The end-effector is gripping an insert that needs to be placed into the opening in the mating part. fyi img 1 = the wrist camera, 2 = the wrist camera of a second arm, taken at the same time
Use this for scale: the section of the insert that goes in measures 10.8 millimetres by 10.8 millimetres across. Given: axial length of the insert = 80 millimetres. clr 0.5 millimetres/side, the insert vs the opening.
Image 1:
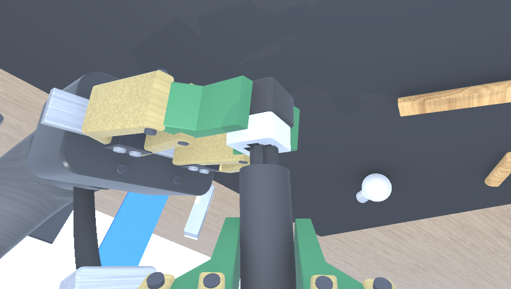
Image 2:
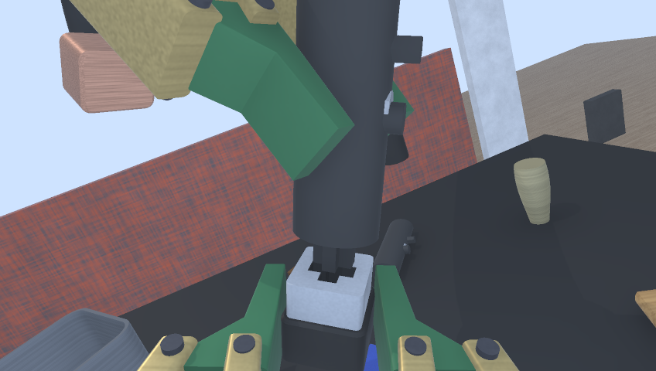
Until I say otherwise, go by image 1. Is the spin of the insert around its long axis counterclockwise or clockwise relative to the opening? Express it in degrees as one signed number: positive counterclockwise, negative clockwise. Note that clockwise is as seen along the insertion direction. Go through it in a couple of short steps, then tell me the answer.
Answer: Across its tip, its midline runs from (252, 150) to (276, 146)
Matched to the opening, that would run from (252, 150) to (275, 146)
So it's rolled about 2° clockwise
Answer: -2

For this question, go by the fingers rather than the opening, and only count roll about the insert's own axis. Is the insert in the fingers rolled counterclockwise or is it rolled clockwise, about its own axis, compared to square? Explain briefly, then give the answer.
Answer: Across its tip, its midline runs from (252, 150) to (276, 146)
Square in the fingers, that would run from (250, 149) to (276, 148)
So it's rolled about 24° counterclockwise
Answer: counterclockwise

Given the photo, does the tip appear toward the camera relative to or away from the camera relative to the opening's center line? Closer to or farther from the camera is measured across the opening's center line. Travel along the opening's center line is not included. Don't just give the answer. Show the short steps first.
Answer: Image 1: tip at (263, 148), opening at (259, 147)
Image 2: tip at (333, 262), opening at (332, 268)
Let g be the gap along the axis, d the offset away from image 1's camera, and s the offset to the right in image 1
s ≈ 1.8 mm
In image 1 it looks 0.2 mm out along the axis: 0.96 g + 0.29 d = 0.2
In image 2 it looks 0.3 mm across the axis (right is positive): 0.77 d + 0.64 s = 0.3
Solving: g = 0.5 mm, d = -1.1 mm
Answer: toward

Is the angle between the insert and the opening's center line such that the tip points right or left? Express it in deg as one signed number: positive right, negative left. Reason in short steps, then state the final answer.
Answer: Tip at (263, 148)
30 mm back along its center line: (266, 227)
If it were straight, that would be at (262, 227)
The difference has a component of 3.8 px right
At about 2.77 px/mm, that's 3.8 / 2.77 = 1.4 mm
Its tail end leans asin(1.4 / 30) = 3° that way, so its tip points left
Answer: -3

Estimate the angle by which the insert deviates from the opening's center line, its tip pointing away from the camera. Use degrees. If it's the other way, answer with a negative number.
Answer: 1
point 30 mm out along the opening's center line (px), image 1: (257, 226)
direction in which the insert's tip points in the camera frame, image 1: [-0.03, -0.94, 0.33]
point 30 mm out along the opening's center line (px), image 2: (336, 161)
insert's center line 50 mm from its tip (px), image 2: (343, 71)
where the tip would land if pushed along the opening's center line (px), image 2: (333, 264)
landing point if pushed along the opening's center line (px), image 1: (263, 147)

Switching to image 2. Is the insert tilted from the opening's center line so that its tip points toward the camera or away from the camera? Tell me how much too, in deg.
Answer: toward, 3 degrees

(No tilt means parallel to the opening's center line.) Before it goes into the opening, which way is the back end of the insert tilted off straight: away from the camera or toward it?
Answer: The back end is tilted 3° away from the camera.
